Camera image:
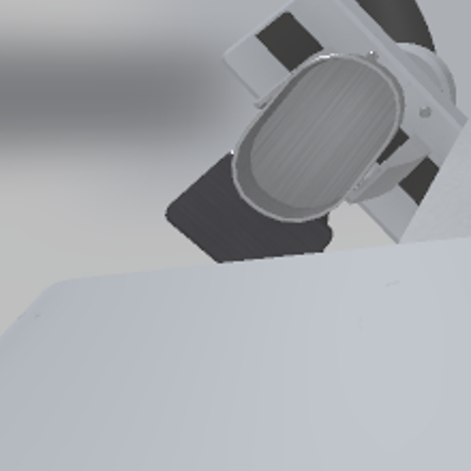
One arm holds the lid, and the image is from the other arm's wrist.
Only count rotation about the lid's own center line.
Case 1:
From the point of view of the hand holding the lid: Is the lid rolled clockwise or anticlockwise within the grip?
clockwise
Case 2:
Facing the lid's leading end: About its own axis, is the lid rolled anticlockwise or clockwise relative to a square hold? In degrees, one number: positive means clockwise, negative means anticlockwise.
-12
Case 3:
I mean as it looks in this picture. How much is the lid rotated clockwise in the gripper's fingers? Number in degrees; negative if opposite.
-12
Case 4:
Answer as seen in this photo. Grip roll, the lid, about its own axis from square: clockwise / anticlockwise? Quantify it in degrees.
anticlockwise, 12 degrees
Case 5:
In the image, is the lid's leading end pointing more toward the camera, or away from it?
toward
